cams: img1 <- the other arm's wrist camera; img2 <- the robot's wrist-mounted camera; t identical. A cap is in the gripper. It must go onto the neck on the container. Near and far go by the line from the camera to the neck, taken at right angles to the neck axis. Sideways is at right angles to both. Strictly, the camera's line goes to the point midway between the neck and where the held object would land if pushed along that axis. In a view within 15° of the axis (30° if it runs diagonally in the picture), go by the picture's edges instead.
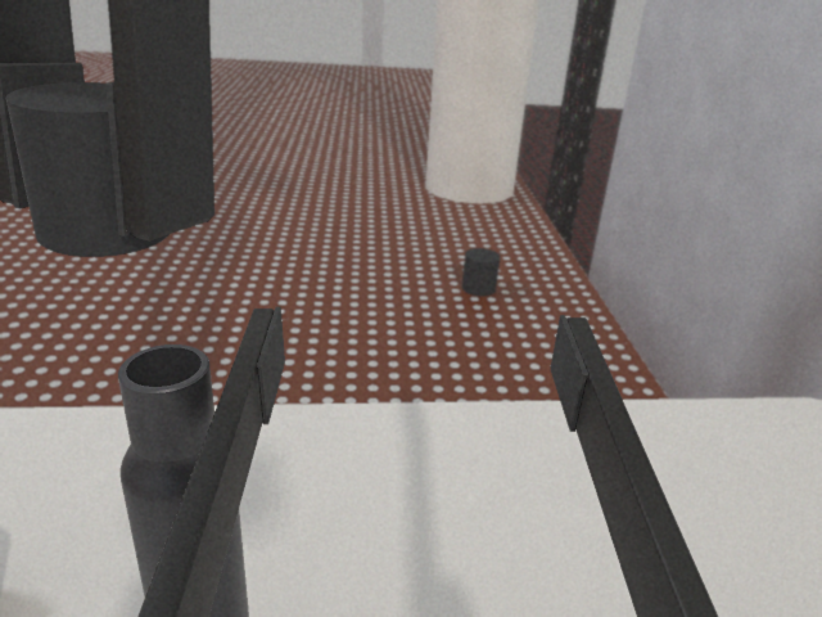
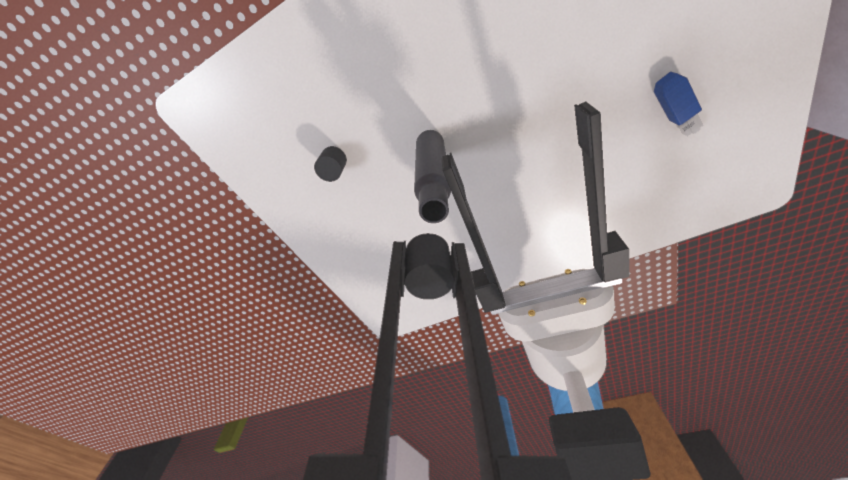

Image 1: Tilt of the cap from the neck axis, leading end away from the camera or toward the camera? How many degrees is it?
Away, 1°

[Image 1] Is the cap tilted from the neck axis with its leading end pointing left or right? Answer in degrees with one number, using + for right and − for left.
-1

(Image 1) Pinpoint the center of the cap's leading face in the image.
[106, 231]

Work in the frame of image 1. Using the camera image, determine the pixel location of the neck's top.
[164, 366]

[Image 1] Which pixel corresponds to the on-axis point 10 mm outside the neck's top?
[157, 321]

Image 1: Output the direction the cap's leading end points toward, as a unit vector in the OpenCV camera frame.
[-0.08, 0.87, 0.48]

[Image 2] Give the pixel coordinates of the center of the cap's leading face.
[427, 250]

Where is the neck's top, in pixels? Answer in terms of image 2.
[433, 211]

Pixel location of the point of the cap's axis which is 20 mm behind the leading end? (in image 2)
[429, 279]

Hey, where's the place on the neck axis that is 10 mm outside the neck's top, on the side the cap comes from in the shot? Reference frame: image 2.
[434, 221]

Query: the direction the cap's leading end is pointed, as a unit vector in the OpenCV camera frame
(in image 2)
[-0.03, -0.60, 0.80]

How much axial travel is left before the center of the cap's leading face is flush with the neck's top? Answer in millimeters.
28.7 mm

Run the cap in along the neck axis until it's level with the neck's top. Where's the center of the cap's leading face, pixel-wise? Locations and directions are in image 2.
[426, 218]

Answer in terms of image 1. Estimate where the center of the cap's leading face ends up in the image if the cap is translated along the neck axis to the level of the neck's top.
[131, 373]

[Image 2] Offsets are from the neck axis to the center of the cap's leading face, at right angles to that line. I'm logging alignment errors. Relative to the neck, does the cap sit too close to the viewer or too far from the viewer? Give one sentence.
It sits too far from the viewer.

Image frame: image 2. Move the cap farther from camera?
No
